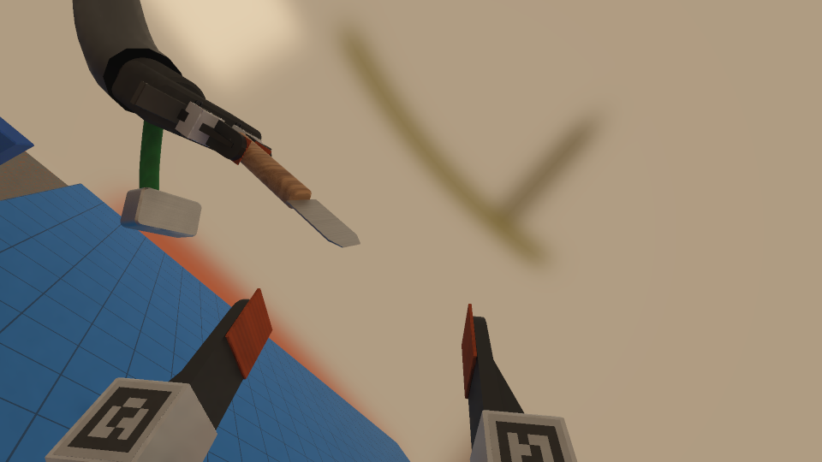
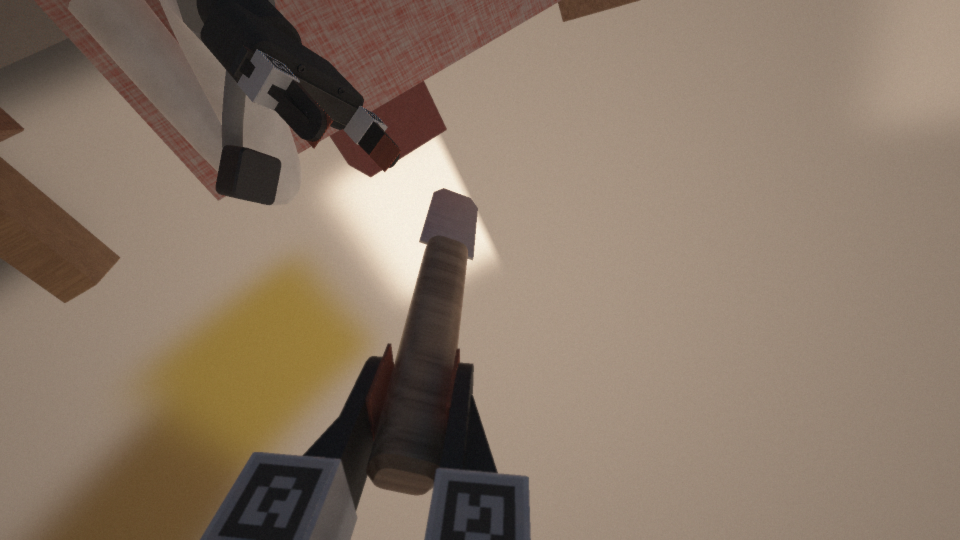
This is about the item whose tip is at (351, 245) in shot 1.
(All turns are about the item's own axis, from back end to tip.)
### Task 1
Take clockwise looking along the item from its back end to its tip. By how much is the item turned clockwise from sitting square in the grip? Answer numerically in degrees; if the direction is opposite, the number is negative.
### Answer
20.3
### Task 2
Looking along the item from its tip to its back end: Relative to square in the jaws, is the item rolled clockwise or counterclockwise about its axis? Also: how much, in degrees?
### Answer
Counterclockwise, 20.3°
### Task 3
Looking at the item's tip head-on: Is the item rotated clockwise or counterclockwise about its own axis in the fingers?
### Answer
Counterclockwise
